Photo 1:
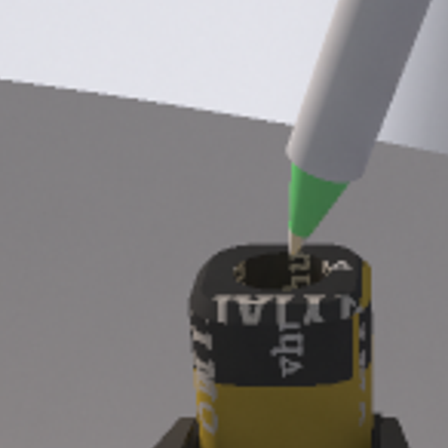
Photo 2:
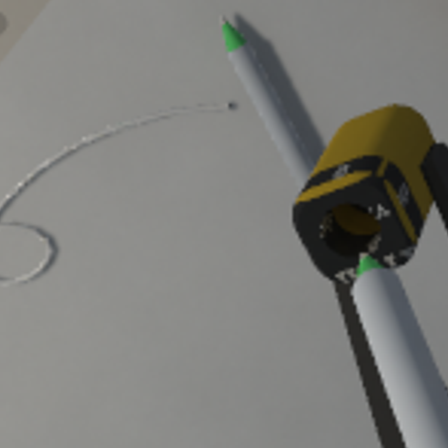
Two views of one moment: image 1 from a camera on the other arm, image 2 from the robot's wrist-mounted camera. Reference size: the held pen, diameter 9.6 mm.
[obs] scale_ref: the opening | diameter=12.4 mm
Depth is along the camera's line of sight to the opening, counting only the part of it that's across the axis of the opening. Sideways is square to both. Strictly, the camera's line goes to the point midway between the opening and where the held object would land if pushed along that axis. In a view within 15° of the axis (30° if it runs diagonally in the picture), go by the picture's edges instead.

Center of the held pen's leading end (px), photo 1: (292, 252)
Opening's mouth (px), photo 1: (281, 270)
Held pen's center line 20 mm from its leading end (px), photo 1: (341, 117)
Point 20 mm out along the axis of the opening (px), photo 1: (275, 121)
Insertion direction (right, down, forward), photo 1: [0.00, 0.84, 0.54]
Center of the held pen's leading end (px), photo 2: (363, 254)
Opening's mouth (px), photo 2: (350, 230)
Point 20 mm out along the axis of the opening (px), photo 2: (328, 278)
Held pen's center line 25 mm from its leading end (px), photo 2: (388, 319)
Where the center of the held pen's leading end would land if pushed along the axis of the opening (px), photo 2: (367, 244)
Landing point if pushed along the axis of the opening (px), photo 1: (293, 283)
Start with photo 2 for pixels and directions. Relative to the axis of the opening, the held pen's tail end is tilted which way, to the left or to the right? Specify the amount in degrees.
Right, 20.9 degrees
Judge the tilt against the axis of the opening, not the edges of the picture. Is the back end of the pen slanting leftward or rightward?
It slants rightward.
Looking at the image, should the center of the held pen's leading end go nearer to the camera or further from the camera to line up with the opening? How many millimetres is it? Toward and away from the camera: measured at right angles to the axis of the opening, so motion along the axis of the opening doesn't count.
Nearer, 1 mm
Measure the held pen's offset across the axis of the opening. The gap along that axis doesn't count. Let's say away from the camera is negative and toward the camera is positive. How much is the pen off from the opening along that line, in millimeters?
-1 mm
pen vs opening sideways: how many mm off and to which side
4 mm, right
